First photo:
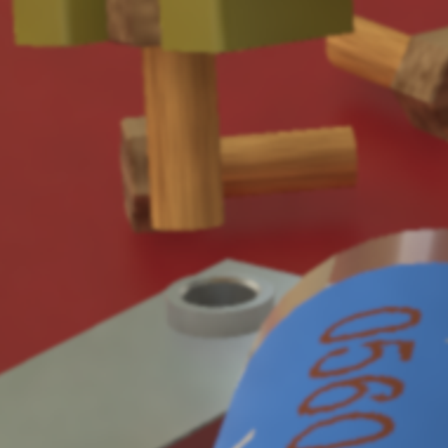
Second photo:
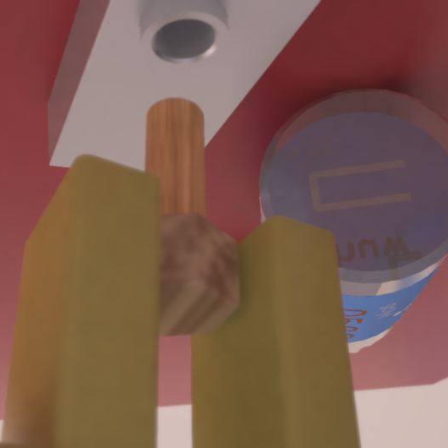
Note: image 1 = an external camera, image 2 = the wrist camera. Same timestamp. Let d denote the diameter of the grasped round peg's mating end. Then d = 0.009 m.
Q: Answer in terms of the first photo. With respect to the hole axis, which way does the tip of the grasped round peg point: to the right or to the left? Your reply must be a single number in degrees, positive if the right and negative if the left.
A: 1
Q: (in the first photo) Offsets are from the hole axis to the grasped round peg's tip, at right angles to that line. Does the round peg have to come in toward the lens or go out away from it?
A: out
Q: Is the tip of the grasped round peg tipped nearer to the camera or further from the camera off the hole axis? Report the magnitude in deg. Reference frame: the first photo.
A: Nearer, 12°
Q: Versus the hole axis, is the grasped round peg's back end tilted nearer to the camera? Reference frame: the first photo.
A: No
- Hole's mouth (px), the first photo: (219, 291)
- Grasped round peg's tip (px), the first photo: (188, 224)
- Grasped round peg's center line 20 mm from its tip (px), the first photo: (179, 63)
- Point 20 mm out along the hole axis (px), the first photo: (213, 141)
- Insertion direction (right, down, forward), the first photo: [0.05, 0.92, 0.39]
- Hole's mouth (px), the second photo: (185, 42)
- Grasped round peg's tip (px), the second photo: (175, 118)
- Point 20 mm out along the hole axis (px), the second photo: (196, 159)
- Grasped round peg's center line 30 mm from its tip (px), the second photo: (174, 288)
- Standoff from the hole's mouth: 10 mm
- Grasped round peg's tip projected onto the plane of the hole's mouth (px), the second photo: (170, 60)
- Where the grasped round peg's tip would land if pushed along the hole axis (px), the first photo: (191, 302)
